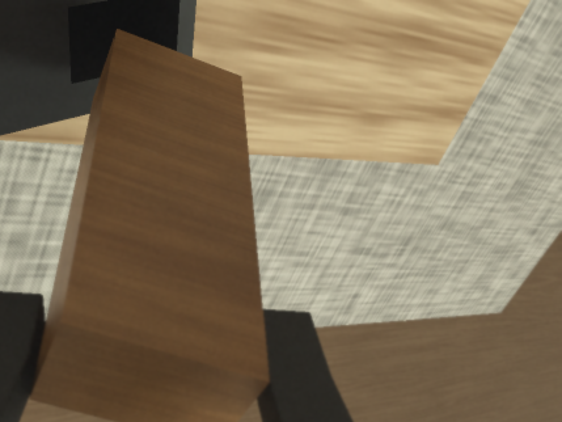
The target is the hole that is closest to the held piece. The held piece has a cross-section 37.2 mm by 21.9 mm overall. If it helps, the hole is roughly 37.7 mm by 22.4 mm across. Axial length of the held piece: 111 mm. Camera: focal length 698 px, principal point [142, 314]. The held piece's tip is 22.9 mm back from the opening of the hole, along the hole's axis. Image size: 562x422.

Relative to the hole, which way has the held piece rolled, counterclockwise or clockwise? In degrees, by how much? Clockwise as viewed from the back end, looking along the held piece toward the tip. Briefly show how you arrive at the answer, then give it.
Across its tip, its midline runs from [104, 64] to [225, 109]
Matched to the hole, that would run from [101, 83] to [230, 91]
So it's rolled about 18° clockwise
Final answer: Clockwise, 18 deg

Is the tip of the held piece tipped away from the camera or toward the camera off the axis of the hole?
Away

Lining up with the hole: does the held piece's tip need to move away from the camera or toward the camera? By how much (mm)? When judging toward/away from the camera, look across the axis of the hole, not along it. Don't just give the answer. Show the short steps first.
Tip at [166, 87], hole at [125, 35]
Gap along the axis ≈ 22.9 mm
Pushed straight in, it lands at [126, 57]
Its miss has a component of 12.2 px away from the camera
Scale that way ≈ 2.71 px/mm
Offset = 12.2 / 2.71 = 4.5 mm
Final answer: Toward, 4.5 mm

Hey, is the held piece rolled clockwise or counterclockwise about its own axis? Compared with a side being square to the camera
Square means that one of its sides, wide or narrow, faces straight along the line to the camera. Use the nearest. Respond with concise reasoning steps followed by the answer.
Across its tip, its midline runs from [104, 64] to [225, 109]
Square to the camera, that would run from [101, 83] to [230, 91]
So it's rolled about 18° clockwise
Final answer: Clockwise

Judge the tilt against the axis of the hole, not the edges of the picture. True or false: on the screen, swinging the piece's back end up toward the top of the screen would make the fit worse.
False

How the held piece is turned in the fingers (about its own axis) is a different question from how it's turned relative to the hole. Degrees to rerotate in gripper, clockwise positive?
-18°

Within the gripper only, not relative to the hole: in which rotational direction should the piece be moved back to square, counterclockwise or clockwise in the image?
Counterclockwise

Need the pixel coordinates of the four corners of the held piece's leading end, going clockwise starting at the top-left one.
[116, 28], [241, 76], [209, 139], [93, 97]

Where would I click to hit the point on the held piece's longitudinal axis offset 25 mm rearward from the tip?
[163, 133]

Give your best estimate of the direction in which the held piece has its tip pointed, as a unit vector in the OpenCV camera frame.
[0.06, -0.71, 0.70]

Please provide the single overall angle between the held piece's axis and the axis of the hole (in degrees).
34 deg
